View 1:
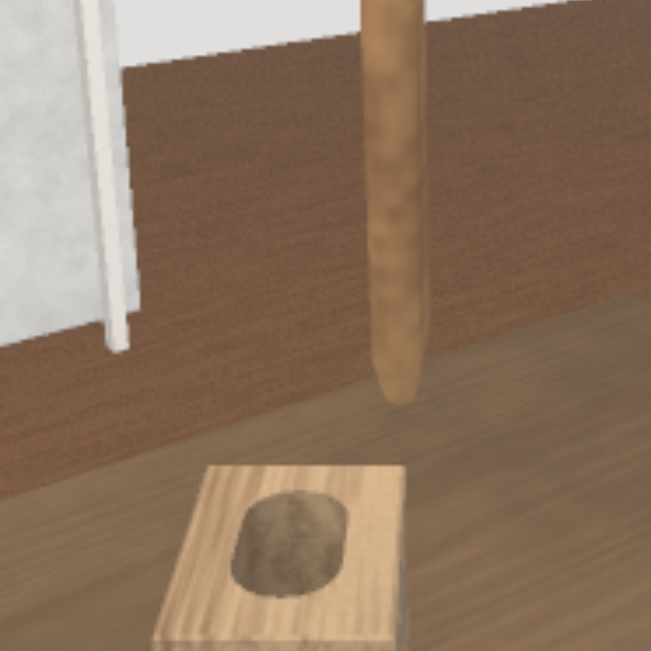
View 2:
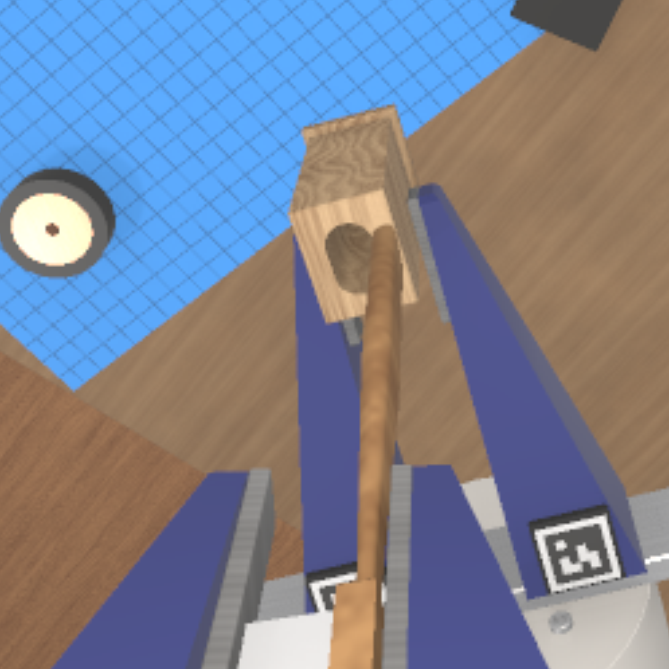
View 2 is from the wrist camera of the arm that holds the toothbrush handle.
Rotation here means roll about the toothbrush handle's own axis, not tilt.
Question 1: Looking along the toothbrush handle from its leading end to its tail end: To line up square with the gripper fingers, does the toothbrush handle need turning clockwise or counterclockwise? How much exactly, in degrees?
counterclockwise, 8°

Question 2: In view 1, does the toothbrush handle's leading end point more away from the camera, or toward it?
away

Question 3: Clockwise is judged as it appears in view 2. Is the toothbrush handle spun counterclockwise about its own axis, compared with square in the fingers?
yes

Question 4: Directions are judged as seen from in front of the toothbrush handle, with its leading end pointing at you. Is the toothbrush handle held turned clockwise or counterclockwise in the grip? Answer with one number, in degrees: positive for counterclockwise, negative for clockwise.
-8

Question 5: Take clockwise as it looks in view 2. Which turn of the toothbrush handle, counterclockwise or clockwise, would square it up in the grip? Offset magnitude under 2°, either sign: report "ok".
clockwise
